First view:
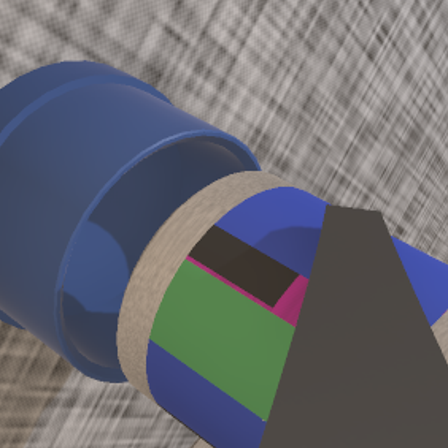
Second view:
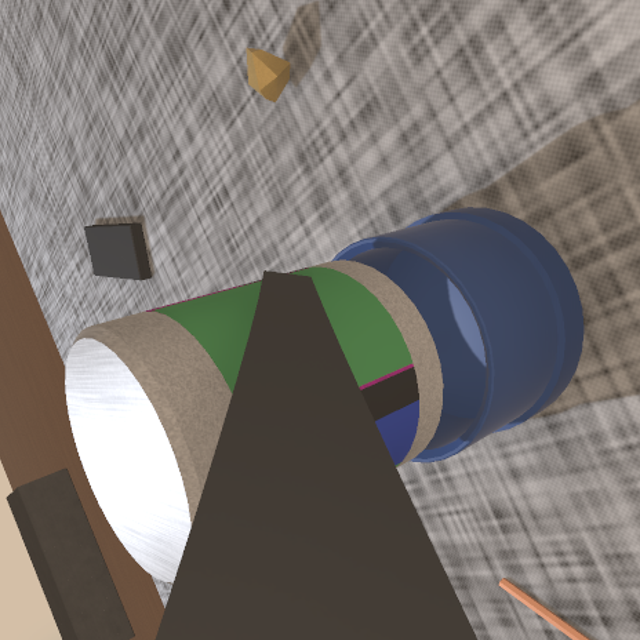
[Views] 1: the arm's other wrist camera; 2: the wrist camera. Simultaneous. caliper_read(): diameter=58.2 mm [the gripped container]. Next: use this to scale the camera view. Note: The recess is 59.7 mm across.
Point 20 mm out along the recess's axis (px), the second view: (339, 374)
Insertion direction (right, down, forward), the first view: [-0.78, -0.47, 0.41]
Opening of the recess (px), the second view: (389, 354)
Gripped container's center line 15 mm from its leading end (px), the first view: (259, 315)
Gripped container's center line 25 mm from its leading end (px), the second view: (290, 392)
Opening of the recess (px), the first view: (175, 264)
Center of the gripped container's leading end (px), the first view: (211, 285)
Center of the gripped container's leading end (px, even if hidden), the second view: (359, 364)
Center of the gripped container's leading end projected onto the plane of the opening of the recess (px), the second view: (387, 352)
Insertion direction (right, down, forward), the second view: [0.78, -0.29, 0.56]
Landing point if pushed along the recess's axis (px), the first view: (177, 263)
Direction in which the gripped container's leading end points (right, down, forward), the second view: [0.78, -0.29, 0.56]
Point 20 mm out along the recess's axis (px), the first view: (236, 302)
